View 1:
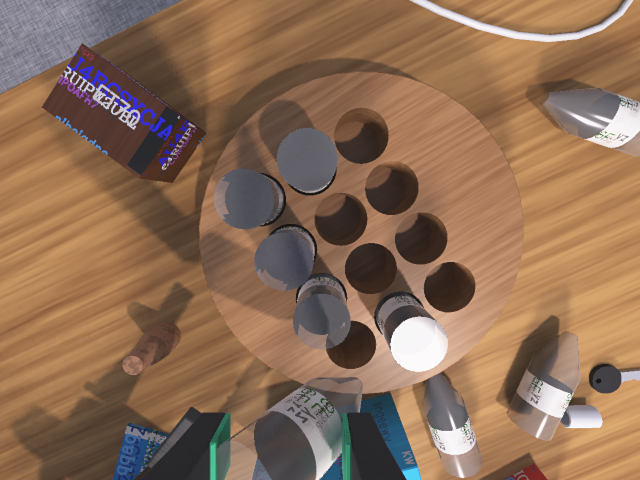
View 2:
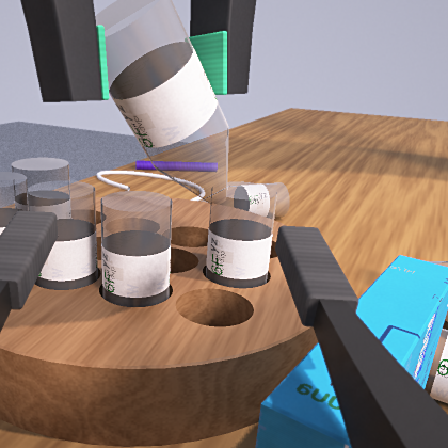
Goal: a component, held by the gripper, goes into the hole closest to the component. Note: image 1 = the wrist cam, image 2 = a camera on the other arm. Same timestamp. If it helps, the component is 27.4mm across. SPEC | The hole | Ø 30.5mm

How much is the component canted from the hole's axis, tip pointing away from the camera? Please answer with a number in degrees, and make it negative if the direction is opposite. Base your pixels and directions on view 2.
24

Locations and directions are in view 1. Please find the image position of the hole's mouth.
(350, 345)

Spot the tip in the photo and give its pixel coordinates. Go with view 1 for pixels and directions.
(356, 384)

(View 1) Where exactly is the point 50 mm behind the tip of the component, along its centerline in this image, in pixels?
(287, 448)

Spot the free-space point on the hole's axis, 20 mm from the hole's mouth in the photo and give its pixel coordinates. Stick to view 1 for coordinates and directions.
(354, 361)

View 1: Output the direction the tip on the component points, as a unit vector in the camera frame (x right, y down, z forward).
[0.56, -0.07, 0.82]

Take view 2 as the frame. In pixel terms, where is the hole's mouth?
(214, 306)

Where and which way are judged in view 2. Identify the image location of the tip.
(218, 198)

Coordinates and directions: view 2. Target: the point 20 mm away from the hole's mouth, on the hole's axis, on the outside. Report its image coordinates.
(218, 259)

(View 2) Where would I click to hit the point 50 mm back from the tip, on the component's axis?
(153, 75)

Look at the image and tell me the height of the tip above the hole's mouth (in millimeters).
43.9 mm

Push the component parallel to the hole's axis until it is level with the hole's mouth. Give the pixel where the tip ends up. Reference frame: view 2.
(210, 306)

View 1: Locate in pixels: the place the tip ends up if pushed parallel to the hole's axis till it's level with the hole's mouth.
(348, 343)

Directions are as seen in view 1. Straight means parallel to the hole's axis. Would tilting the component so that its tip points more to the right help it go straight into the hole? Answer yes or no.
no
